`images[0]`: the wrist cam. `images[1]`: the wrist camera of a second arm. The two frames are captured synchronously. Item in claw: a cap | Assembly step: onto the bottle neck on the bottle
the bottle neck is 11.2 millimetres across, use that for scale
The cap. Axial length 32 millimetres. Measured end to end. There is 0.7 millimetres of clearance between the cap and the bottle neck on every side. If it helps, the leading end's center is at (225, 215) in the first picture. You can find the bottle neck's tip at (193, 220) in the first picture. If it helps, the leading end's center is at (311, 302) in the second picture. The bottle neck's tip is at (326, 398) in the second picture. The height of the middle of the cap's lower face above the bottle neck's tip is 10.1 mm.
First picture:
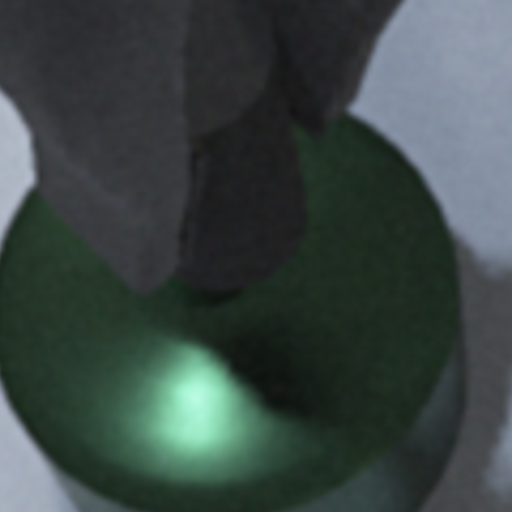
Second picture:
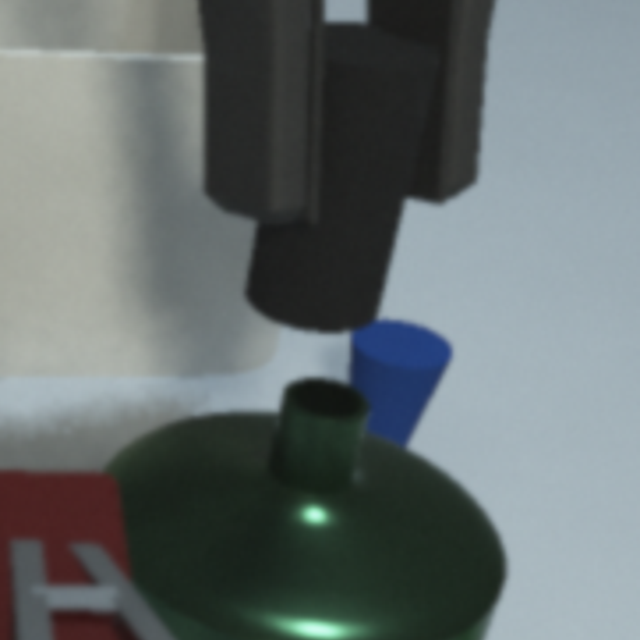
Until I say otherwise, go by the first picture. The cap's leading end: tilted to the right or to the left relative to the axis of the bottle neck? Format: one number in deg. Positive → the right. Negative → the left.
-1

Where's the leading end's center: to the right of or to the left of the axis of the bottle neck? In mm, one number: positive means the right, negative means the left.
3.3

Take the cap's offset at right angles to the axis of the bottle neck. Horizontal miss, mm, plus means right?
3.3 mm

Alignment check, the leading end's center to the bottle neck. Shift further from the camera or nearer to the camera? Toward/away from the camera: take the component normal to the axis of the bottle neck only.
further

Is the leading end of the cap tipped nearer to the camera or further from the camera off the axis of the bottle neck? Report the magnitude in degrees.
0 degrees
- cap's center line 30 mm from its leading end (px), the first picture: (181, 65)
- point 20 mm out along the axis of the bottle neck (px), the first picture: (162, 132)
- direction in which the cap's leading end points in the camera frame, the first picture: [0.18, 0.46, 0.87]
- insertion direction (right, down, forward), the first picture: [0.19, 0.45, 0.87]
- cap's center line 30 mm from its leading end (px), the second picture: (360, 61)
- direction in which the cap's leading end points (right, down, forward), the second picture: [-0.07, 0.80, 0.60]
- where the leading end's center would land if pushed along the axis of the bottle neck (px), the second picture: (296, 372)
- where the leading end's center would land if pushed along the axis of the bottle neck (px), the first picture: (238, 257)
